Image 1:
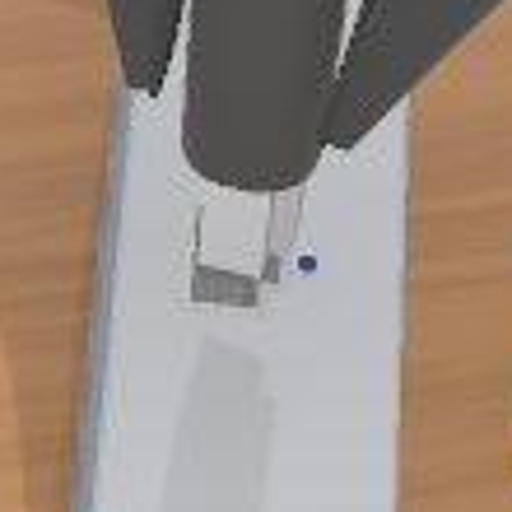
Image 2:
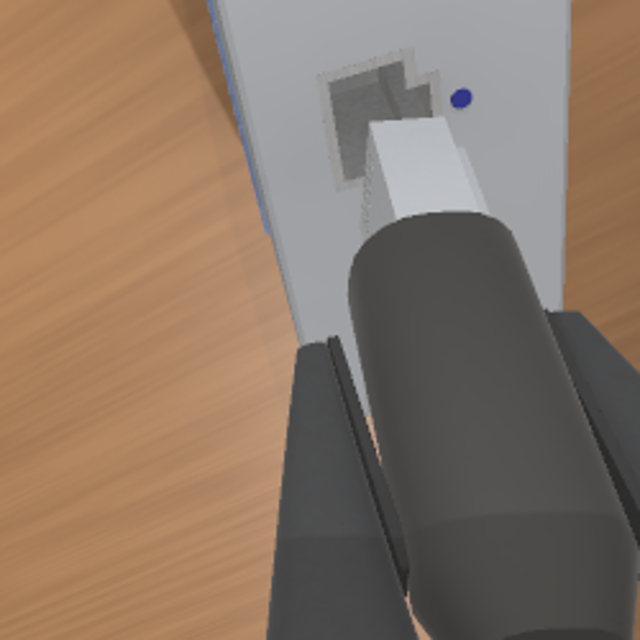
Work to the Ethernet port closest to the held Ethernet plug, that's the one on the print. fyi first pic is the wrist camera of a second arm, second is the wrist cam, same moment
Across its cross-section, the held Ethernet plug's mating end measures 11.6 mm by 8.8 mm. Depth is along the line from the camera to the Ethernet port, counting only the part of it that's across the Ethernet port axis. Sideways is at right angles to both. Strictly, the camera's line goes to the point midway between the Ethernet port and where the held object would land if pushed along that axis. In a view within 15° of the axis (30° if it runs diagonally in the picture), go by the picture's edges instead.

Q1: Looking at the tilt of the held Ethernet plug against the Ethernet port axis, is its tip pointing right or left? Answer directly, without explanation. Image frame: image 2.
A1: Right
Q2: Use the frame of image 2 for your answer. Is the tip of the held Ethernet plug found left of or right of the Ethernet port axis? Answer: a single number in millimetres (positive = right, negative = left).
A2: 0.6
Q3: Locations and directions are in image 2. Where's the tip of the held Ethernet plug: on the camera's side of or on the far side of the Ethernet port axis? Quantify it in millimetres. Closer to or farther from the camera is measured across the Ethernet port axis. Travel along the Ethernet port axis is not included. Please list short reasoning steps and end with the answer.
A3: Image 2: tip at [399, 172], Ethernet port at [372, 123]
Image 1: tip at [243, 227], Ethernet port at [227, 256]
Let g be the gap along the axis, d the offset away from image 2's camera, and s the offset to the right in image 2
s ≈ 0.6 mm
In image 2 it looks 5.2 mm out along the axis: 0.61 g + 0.79 d = 5.2
In image 1 it looks 3.2 mm out along the axis: 0.53 g - 0.8 d + 0.29 s = 3.2
Solving: g = 7.2 mm, d = 1.0 mm
Answer: 1.0 mm to the far side
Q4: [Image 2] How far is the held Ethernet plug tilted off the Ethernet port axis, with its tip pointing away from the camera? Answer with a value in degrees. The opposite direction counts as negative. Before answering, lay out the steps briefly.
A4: Tip at [399, 172]
30 mm back along its center line: [468, 403]
If it were straight, that would be at [500, 412]
The difference has a component of 17.8 px towards the camera
At about 8.14 px/mm, that's 17.8 / 8.14 = 2.2 mm
Its rear end leans asin(2.2 / 30) = 4° that way, so its tip points away from the camera
Answer: 4
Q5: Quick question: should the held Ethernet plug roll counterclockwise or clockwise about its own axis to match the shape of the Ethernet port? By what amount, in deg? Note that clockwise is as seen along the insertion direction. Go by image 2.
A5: 12 degrees counterclockwise
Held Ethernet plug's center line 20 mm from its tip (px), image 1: [256, 106]
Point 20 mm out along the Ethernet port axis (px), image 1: [253, 152]
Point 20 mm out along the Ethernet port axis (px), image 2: [427, 256]
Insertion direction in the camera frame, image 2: [-0.07, -0.75, 0.66]
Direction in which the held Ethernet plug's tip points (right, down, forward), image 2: [0.02, -0.72, 0.69]
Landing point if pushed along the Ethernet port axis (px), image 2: [381, 128]
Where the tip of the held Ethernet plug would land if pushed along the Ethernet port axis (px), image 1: [233, 263]
